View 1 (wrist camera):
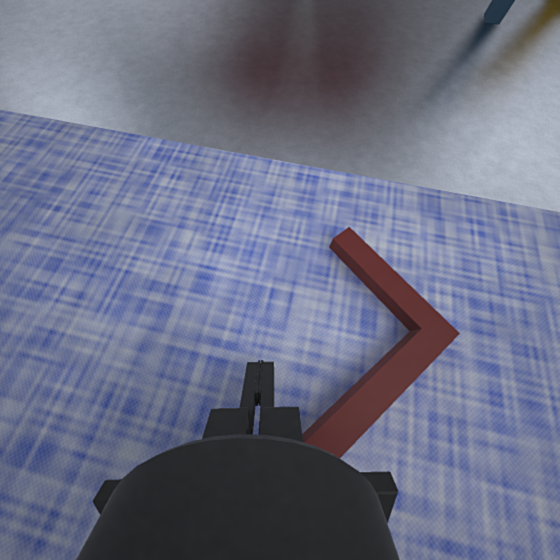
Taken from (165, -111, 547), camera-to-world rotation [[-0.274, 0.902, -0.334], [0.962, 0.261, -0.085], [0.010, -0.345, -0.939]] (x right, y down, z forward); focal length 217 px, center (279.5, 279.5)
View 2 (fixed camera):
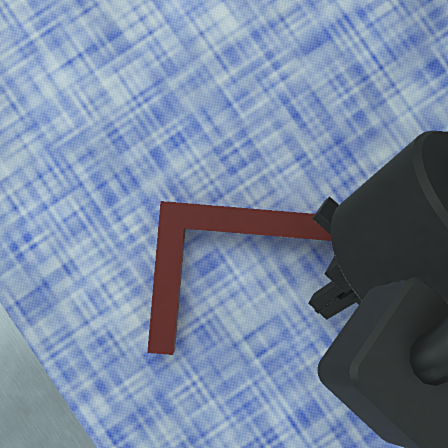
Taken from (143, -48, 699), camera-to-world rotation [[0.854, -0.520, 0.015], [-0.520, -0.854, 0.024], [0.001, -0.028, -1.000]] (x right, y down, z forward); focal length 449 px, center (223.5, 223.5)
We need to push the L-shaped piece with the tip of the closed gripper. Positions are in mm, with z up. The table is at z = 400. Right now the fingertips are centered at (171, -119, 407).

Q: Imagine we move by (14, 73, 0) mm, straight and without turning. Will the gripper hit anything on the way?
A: Yes

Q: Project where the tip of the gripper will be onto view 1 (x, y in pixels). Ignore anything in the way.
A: (379, 431)

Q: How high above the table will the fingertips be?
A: 7 mm
